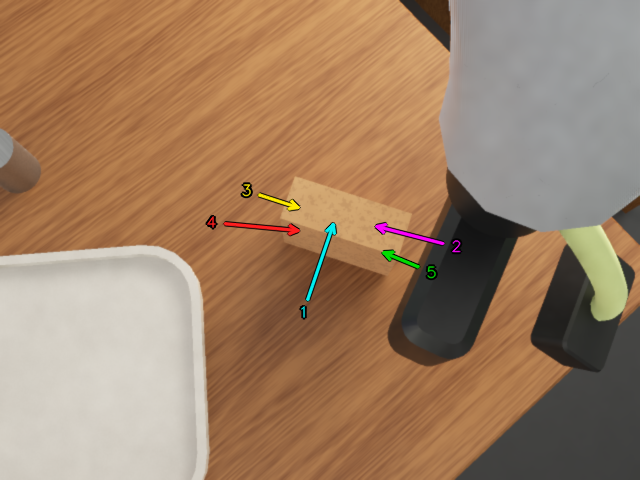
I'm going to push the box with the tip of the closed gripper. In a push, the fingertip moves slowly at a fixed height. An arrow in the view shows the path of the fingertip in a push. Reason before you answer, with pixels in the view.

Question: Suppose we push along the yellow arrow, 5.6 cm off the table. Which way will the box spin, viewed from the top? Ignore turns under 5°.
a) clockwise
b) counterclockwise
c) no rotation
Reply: Center of mass: (343, 228)
Path: (259, 195) to (297, 207)
Looking along the push, its line passes 0.3 cm right of the center of mass.
That leaves almost no lever to turn it.
Answer: c
